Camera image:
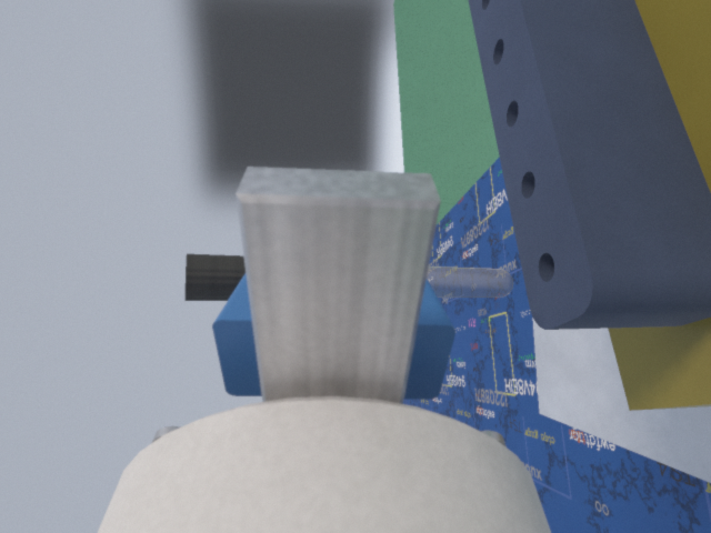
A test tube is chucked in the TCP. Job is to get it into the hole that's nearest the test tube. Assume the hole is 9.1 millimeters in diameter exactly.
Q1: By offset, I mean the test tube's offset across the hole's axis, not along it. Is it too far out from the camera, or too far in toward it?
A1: Too far in toward the camera, 6.4 mm.
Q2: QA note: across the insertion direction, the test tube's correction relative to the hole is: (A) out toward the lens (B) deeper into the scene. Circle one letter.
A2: B
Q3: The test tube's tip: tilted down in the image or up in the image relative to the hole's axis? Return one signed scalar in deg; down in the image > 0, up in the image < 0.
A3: +2
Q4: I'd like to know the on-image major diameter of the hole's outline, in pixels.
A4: 29 px
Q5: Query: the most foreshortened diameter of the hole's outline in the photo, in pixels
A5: 16 px
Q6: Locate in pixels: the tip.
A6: [509, 283]
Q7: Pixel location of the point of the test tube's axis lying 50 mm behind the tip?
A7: [349, 280]
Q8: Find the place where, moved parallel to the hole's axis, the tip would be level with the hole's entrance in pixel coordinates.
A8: [558, 282]
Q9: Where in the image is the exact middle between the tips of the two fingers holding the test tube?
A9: [337, 272]
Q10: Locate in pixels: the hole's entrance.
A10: [546, 267]
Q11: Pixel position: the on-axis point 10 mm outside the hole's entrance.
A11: [515, 267]
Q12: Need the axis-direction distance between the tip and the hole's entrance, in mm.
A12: 15.2 mm
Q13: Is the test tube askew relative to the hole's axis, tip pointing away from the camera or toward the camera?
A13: Away
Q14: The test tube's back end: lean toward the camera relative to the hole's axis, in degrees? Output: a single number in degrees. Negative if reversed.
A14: +14
